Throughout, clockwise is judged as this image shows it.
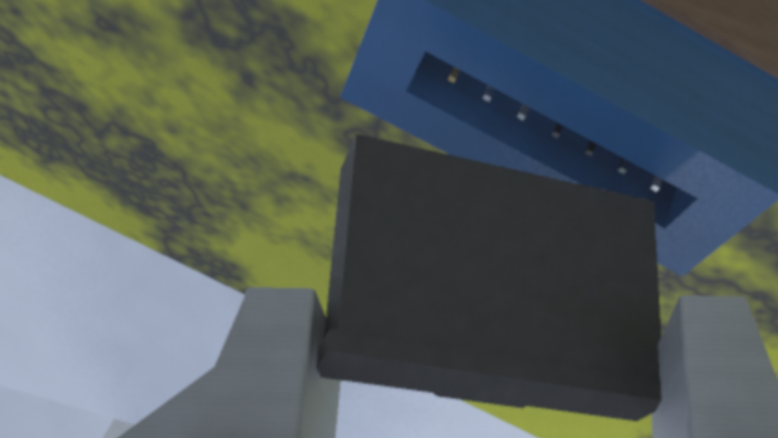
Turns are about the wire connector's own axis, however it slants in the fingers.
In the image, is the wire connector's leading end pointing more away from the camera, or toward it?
away

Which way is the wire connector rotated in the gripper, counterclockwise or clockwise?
clockwise
